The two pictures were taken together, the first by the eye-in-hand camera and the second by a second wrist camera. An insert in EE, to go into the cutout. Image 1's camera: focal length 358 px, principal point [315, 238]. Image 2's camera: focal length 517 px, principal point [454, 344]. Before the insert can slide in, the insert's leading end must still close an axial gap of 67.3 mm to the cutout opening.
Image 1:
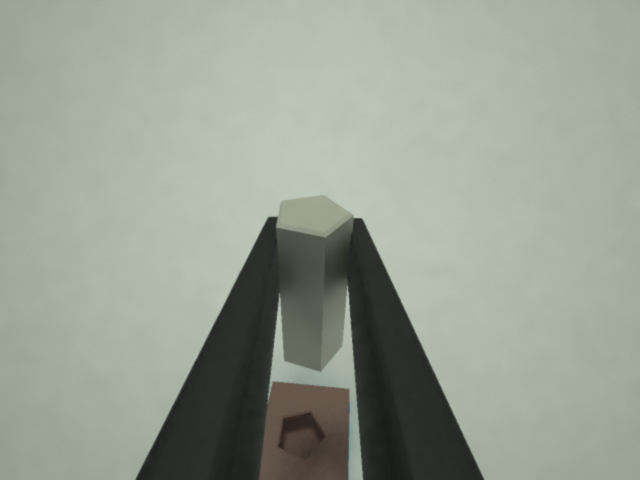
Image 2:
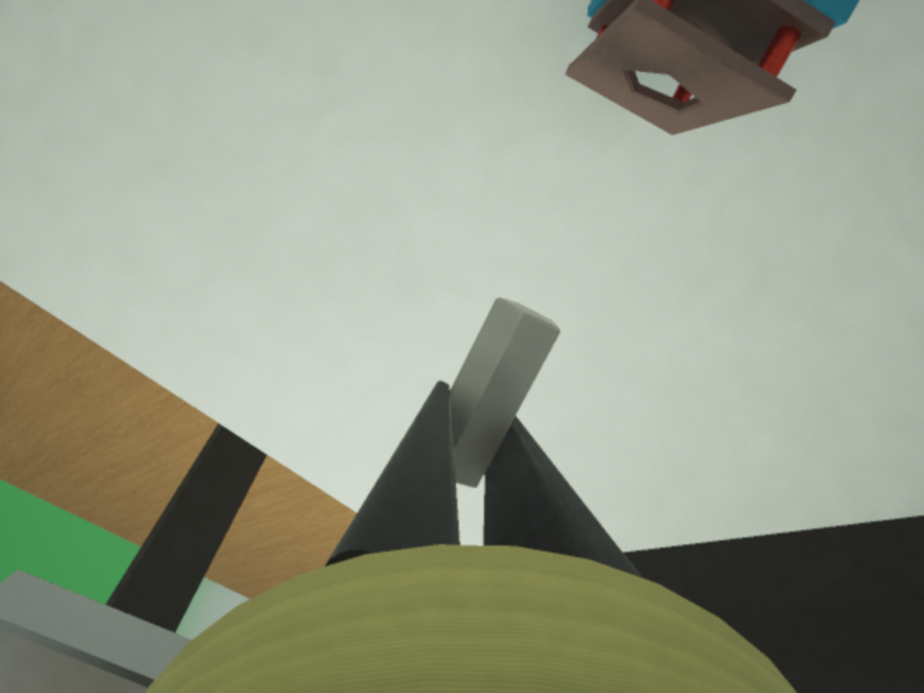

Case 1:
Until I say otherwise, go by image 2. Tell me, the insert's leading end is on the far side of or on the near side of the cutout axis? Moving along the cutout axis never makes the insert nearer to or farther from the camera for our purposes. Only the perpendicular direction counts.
Near side
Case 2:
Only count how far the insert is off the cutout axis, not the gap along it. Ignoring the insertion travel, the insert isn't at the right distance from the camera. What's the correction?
Move it farther from the camera.
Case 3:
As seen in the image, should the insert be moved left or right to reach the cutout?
Right
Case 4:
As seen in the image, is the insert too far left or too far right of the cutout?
Too far left
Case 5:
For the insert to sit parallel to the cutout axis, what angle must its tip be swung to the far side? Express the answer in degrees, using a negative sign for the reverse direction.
0
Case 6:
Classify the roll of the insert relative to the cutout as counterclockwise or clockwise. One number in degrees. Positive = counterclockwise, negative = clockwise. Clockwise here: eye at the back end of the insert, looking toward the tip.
5
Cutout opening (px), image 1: [300, 433]
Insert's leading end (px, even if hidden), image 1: [310, 347]
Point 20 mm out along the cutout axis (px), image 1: [299, 409]
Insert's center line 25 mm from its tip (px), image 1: [311, 294]
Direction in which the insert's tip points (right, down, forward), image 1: [-0.01, 0.82, 0.57]
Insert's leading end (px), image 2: [531, 311]
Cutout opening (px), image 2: [660, 92]
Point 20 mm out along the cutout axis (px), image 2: [623, 163]
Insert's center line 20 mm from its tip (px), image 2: [499, 372]
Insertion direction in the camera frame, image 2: [0.43, -0.88, -0.21]
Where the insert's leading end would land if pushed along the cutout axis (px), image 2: [651, 80]
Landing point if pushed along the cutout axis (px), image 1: [309, 443]
